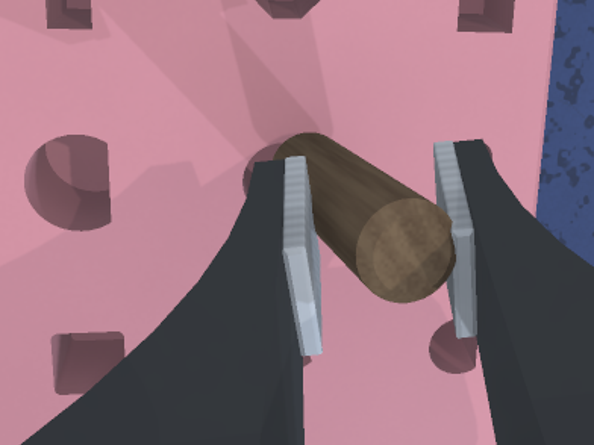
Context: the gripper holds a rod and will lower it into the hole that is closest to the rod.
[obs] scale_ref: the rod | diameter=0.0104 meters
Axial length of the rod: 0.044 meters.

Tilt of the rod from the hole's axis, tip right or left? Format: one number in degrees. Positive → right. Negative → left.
-10
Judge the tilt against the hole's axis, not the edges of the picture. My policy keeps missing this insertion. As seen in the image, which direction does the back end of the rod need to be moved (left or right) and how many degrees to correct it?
Left, 10 degrees
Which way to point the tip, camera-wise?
Toward the camera.
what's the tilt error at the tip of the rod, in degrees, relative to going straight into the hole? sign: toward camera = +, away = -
-6°
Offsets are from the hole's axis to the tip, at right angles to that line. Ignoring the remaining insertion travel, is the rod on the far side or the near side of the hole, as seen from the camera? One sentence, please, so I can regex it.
It is on the near side.
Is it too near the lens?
Yes
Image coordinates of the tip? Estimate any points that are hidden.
(306, 168)
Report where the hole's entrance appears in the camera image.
(284, 181)
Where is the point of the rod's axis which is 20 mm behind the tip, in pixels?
(345, 199)
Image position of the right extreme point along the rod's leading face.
(333, 161)
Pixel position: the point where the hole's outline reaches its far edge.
(292, 219)
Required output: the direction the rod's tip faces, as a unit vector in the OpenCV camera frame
[-0.35, -0.18, 0.92]
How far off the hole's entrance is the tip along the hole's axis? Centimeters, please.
0.27 cm
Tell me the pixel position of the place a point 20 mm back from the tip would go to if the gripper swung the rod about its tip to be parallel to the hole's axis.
(319, 222)
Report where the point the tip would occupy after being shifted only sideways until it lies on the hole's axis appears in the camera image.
(285, 188)
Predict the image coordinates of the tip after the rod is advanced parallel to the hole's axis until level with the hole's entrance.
(305, 162)
